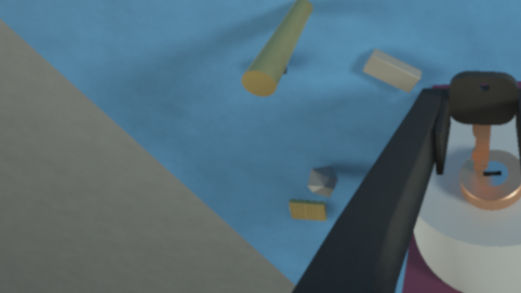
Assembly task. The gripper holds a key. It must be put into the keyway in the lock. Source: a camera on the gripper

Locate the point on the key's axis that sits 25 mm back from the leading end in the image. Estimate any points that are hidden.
(481, 130)
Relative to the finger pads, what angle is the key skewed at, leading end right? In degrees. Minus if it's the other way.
-2.8
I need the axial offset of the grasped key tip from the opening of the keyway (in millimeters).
0.3
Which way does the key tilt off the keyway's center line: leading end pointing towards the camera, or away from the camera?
away
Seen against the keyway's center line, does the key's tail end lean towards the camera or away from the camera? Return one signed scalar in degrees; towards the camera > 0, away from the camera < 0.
4.2
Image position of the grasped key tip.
(478, 170)
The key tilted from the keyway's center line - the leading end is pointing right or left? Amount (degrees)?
6.4° left
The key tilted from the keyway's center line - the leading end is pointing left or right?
left
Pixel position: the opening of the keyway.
(492, 173)
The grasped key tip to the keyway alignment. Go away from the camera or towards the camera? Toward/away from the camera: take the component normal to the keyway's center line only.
towards
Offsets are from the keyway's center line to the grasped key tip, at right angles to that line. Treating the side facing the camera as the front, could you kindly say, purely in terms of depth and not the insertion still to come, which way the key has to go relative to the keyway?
Toward the front
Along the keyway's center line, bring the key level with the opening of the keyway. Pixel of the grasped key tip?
(478, 170)
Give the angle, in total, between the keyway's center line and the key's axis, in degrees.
7.6
